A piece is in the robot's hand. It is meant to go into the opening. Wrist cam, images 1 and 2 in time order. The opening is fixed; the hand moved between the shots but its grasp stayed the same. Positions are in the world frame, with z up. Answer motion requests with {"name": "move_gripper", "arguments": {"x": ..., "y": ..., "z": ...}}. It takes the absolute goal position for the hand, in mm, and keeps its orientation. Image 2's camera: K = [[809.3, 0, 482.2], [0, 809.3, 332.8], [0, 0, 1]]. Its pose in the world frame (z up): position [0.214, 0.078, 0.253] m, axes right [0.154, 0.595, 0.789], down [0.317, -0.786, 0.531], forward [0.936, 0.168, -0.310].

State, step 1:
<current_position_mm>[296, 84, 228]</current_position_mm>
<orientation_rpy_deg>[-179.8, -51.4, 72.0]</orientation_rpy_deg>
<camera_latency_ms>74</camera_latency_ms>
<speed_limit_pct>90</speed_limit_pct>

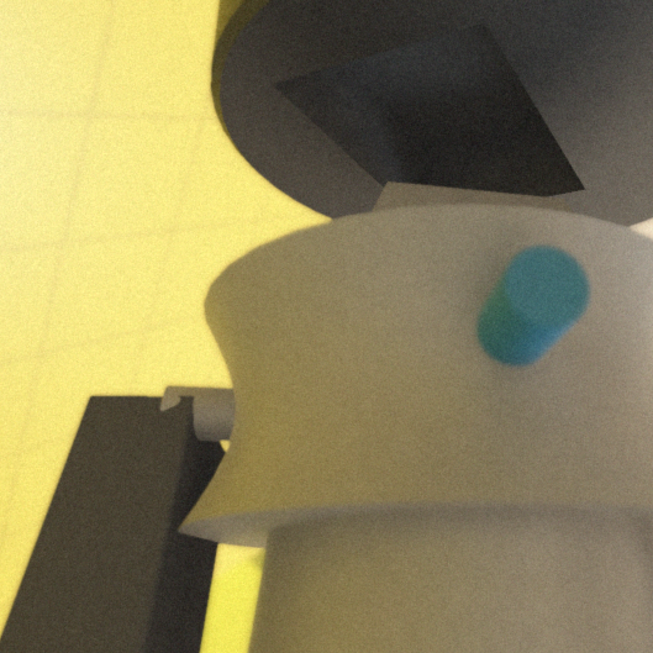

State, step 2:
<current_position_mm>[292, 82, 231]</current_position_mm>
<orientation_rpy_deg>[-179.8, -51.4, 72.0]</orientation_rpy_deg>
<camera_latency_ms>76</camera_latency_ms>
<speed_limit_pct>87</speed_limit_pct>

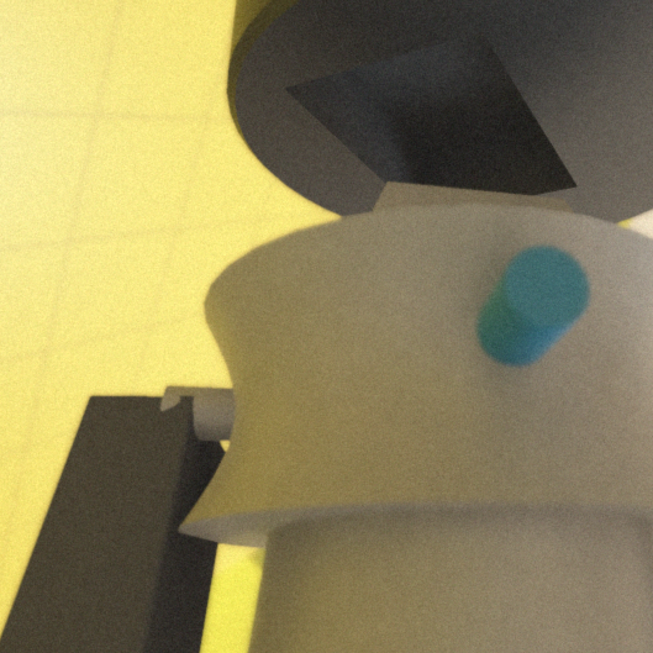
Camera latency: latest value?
76 ms
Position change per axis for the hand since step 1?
[-4, -2, 3]
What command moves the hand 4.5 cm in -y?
{"name": "move_gripper", "arguments": {"x": 292, "y": 37, "z": 231}}
